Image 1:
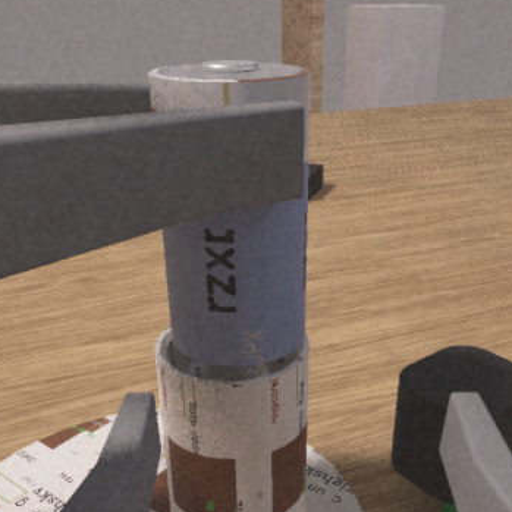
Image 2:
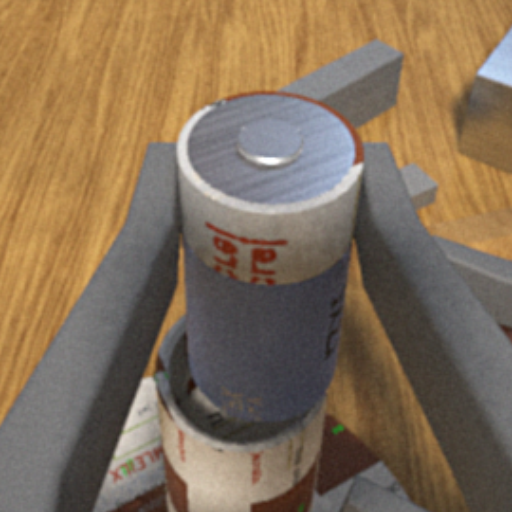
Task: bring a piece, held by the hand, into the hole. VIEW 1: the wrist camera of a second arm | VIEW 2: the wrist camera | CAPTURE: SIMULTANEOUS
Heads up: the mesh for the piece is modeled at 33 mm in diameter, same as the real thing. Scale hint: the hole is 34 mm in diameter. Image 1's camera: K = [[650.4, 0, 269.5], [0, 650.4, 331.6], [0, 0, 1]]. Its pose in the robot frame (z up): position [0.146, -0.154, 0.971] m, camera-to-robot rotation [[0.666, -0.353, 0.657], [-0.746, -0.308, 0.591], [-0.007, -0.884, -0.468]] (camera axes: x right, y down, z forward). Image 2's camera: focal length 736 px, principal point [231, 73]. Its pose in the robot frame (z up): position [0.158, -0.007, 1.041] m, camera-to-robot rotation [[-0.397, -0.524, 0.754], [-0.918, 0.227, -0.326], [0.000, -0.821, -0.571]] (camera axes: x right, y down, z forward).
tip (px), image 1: [238, 333]
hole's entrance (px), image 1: [232, 342]
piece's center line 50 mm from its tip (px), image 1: [231, 125]
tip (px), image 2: [262, 352]
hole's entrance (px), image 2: [241, 366]
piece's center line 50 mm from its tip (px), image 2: [268, 189]
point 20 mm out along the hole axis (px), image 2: [242, 310]
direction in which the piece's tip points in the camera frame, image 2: [0.00, 0.82, 0.57]
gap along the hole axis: 0.49 cm
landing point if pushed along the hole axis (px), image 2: [261, 365]
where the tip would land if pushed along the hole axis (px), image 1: [239, 350]
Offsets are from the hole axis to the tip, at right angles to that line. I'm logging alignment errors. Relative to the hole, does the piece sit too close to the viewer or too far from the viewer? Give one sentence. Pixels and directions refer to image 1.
It sits too close to the viewer.
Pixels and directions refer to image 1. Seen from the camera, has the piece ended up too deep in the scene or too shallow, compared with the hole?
Too shallow
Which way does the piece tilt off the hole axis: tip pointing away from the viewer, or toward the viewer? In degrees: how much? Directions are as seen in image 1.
0°
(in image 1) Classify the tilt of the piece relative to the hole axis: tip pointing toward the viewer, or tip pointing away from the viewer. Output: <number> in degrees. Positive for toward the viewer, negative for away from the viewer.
0
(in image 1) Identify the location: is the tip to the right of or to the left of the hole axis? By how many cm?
right, 0.17 cm
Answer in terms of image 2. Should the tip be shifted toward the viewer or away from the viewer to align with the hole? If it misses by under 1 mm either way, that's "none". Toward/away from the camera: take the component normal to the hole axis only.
none
